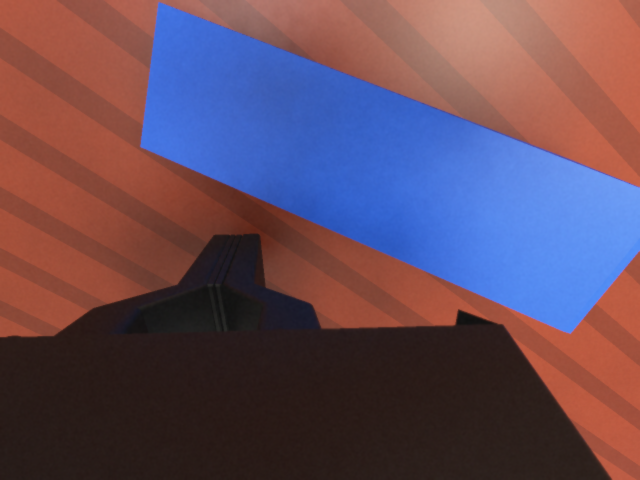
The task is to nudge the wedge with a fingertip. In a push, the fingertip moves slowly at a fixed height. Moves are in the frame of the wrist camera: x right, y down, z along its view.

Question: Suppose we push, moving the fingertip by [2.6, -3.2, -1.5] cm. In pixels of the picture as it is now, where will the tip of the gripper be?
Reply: [334, 141]

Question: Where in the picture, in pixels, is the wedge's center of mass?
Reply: [421, 182]

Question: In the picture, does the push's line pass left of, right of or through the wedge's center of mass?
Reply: Left of it

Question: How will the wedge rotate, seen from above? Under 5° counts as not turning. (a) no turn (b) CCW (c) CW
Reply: c

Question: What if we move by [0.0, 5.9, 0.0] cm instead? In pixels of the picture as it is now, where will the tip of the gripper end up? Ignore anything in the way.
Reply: [240, 474]

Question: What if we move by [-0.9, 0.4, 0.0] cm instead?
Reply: [207, 280]

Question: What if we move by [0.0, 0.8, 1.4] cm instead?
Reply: [249, 287]
